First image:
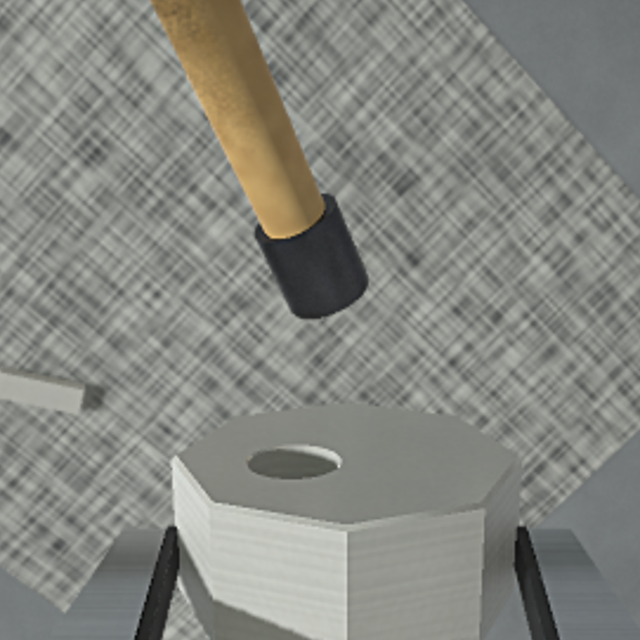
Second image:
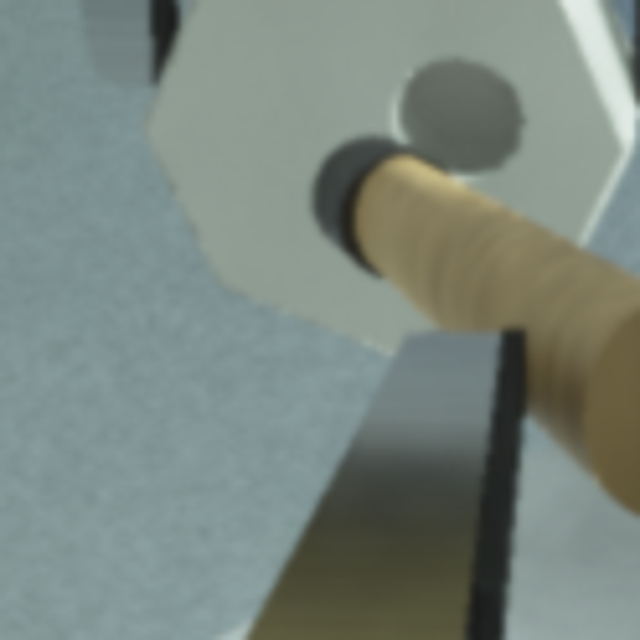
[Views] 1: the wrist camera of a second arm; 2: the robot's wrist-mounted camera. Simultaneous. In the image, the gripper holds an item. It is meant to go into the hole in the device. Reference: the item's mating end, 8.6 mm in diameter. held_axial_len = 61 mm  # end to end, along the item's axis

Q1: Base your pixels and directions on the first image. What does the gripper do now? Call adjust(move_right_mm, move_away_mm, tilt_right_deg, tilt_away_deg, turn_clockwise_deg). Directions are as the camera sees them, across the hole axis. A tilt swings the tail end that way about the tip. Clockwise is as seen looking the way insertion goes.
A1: adjust(-4.0, 2.1, 22, 15, 0)
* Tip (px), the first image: (330, 295)
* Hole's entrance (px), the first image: (293, 461)
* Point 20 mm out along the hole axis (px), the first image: (290, 276)
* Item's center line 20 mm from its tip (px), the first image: (247, 112)
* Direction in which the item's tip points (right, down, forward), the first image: [0.37, 0.76, 0.54]
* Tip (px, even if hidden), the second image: (370, 194)
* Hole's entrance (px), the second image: (459, 119)
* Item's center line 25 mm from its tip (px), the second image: (466, 265)
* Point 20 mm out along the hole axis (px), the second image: (426, 232)
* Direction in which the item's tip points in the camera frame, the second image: [-0.35, -0.14, 0.93]
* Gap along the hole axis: 18.4 mm
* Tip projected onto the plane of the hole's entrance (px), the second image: (405, 93)
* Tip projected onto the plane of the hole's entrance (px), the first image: (331, 468)
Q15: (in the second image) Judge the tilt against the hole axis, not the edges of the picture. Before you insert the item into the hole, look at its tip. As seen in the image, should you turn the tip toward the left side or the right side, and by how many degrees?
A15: The right side, 16 degrees
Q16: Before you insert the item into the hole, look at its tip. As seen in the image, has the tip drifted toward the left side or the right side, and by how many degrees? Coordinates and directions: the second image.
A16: The left side, 16 degrees
